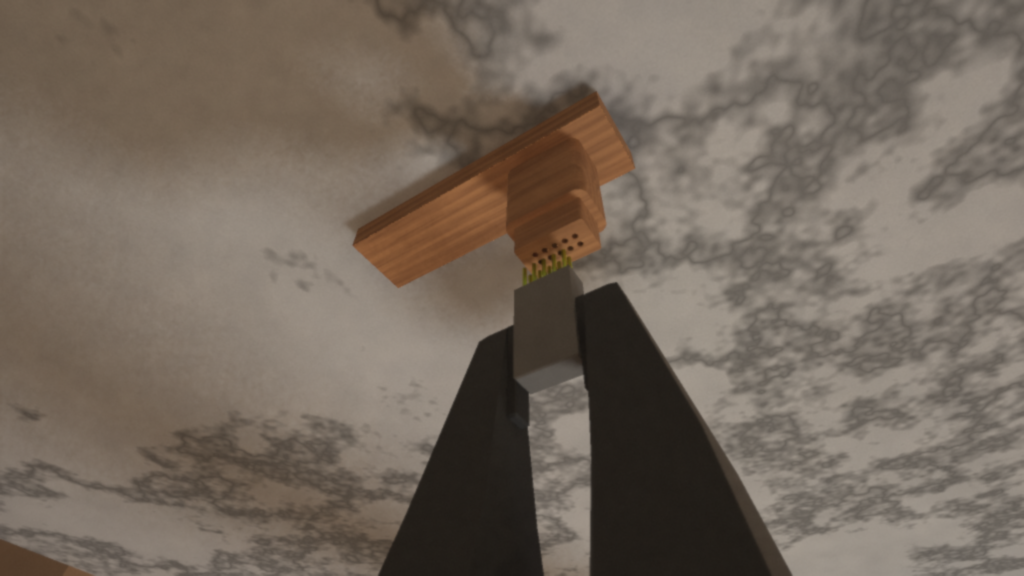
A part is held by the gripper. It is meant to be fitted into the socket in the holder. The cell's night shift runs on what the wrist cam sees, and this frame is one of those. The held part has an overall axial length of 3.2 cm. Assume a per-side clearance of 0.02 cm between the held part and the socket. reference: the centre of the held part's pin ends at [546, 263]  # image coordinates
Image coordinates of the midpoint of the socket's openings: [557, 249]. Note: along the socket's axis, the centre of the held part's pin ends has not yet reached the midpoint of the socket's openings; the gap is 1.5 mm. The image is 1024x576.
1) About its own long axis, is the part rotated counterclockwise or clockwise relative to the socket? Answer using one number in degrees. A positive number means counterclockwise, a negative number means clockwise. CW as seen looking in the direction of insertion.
0

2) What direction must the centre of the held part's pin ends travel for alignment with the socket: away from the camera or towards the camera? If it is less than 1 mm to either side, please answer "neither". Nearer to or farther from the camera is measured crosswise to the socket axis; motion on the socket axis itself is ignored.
Towards

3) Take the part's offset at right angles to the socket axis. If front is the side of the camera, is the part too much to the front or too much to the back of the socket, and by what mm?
Too much to the back, 2.6 mm.

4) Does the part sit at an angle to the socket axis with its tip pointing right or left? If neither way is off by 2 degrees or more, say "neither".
neither

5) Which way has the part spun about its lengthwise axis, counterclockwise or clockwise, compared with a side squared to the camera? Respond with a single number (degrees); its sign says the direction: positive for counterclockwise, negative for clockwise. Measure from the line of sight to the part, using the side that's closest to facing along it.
+28
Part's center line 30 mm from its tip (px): [553, 368]
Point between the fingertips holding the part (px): [550, 316]
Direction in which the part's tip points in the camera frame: [0.00, -0.69, 0.73]
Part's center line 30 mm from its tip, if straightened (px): [551, 368]
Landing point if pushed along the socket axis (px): [546, 259]
